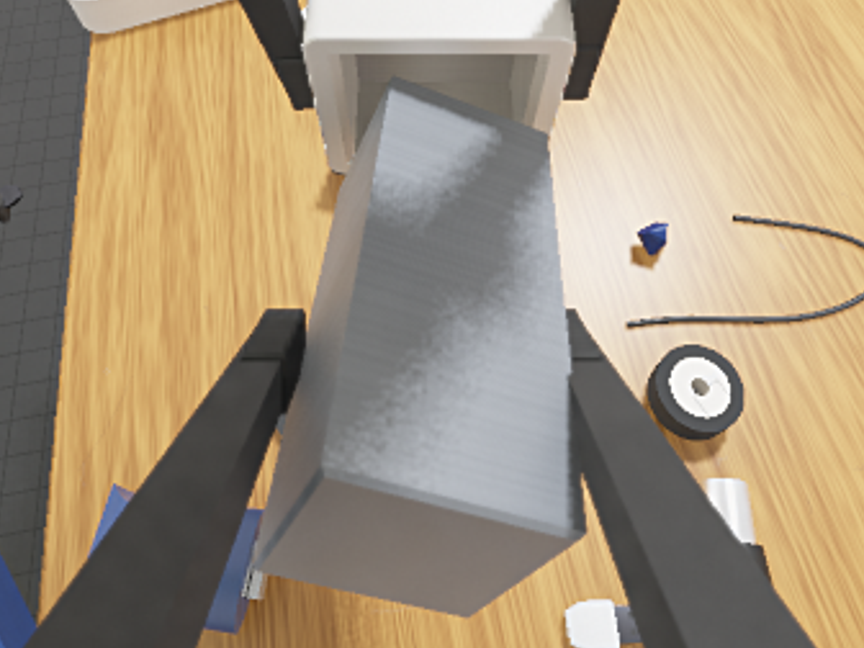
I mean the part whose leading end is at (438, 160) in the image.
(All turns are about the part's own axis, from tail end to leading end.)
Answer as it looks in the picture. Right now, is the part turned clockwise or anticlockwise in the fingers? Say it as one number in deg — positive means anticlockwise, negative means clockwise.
-22
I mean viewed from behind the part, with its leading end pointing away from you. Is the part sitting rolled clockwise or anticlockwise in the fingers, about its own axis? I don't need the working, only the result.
Clockwise
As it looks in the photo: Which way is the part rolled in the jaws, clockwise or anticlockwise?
Clockwise
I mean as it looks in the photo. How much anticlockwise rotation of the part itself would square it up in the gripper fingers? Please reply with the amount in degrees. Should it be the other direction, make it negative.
22
